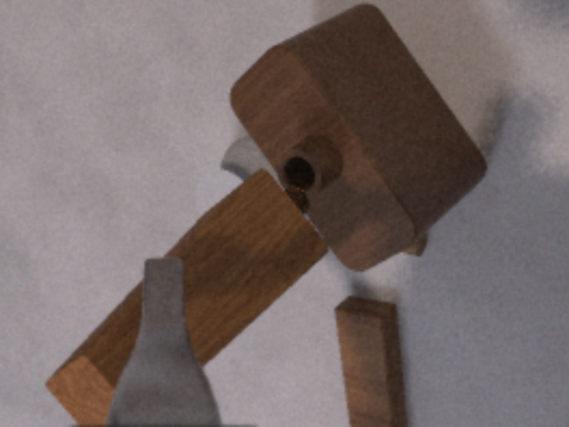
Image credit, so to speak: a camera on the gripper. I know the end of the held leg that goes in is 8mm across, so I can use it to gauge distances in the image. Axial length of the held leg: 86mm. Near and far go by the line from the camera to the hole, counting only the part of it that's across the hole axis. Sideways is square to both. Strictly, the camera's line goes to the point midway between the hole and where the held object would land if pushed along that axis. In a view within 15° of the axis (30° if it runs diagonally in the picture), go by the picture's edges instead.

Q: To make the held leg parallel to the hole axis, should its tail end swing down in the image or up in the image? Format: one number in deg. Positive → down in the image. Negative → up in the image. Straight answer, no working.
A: -5

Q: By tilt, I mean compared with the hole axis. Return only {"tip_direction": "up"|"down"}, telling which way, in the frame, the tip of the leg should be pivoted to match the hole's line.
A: {"tip_direction": "down"}

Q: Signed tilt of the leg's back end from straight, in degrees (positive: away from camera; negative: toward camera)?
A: -5°

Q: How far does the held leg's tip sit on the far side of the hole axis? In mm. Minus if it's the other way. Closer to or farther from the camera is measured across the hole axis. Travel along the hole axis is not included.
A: -3.7

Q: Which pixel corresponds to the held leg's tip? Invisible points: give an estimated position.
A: (296, 200)

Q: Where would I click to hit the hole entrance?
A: (298, 174)

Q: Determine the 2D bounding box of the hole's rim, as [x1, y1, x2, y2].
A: [283, 157, 313, 190]

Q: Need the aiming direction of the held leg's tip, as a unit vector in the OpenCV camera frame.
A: [0.54, -0.51, 0.67]

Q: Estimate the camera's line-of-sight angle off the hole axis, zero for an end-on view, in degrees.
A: 40

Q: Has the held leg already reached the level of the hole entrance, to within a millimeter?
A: No

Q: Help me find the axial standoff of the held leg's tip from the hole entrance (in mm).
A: 10.8

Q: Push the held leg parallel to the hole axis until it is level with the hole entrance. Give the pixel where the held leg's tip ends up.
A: (318, 184)

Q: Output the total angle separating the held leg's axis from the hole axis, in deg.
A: 7

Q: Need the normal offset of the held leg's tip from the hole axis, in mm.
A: 6.4
